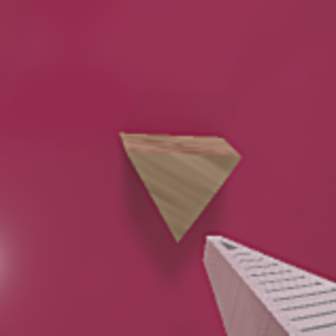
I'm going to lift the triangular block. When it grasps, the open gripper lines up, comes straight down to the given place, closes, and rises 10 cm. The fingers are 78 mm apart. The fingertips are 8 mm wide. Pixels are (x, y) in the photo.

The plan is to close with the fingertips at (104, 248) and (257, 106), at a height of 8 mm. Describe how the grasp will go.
It's held firmly, and lifts cleanly.
